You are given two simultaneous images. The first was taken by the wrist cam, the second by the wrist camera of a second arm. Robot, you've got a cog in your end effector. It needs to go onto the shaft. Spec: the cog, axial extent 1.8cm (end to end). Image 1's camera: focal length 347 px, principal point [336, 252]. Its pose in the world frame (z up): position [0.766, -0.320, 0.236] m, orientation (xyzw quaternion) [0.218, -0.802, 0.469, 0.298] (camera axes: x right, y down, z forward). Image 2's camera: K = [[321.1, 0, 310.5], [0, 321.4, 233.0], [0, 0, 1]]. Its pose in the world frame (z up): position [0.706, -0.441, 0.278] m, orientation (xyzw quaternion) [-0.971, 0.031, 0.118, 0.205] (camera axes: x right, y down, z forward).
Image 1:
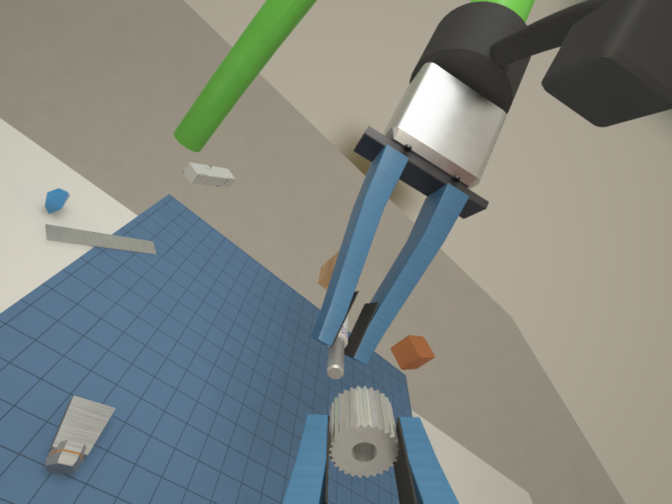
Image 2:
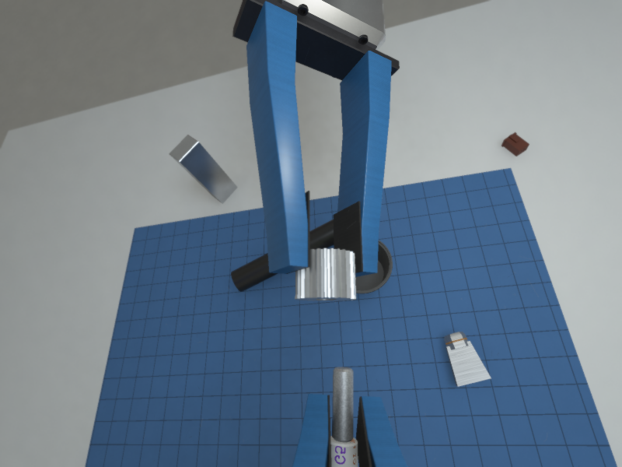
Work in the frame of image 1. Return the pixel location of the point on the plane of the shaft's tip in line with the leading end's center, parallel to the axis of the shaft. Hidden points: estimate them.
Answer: [359, 368]
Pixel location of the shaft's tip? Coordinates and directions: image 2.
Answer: [343, 368]
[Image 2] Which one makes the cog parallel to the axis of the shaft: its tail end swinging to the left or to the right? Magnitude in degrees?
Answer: right, 2.1°
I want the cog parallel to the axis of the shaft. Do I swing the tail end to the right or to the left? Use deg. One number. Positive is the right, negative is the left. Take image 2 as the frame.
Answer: 2.1
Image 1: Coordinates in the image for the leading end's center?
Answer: [360, 411]
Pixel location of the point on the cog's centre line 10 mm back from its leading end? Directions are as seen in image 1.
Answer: [362, 432]
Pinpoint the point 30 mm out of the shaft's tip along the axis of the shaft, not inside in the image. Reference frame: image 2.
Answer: [344, 293]
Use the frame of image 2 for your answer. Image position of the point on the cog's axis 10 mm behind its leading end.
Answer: [325, 274]
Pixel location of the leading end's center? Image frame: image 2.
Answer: [325, 299]
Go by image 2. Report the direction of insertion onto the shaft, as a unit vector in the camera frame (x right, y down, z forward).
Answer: [-0.04, 0.96, -0.27]
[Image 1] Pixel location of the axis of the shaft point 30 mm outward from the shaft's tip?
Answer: [331, 423]
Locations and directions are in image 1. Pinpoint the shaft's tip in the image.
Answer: [334, 373]
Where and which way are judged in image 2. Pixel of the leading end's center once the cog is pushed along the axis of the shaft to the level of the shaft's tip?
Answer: [323, 370]
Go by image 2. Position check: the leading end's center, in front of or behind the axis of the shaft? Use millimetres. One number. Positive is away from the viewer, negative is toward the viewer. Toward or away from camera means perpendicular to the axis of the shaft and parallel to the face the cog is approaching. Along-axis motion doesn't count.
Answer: -9.2
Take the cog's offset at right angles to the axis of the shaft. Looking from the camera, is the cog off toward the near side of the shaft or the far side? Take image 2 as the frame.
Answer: Near side
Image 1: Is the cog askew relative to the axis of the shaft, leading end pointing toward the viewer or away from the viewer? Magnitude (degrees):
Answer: toward, 0.8°
